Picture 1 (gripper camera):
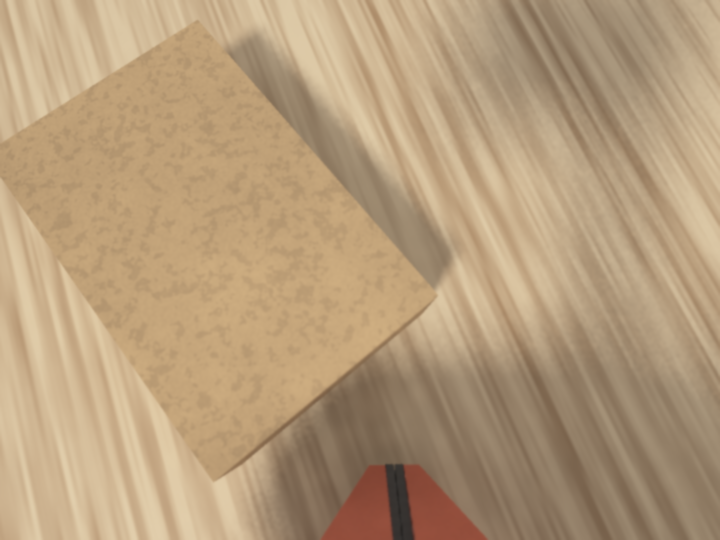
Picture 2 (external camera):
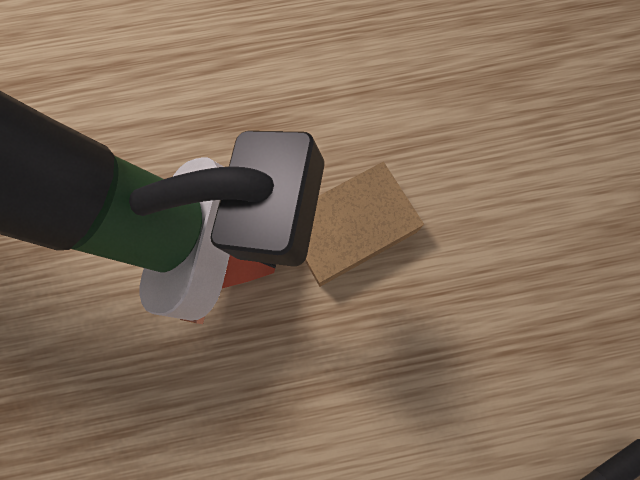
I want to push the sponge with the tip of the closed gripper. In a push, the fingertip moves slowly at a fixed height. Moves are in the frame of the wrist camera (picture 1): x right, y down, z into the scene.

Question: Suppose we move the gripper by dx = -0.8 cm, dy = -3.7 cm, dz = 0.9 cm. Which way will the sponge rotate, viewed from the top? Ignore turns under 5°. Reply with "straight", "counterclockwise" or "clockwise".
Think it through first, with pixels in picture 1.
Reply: The push goes from (392, 490) to (358, 329).
In picture 1, it goes mostly up.
The center of mass is at (219, 240). Projected to the push's height, it's at (226, 248).
The push's line passes right of the center of mass.
Pushing up, right of the center of mass, turns it counterclockwise.
Answer: counterclockwise
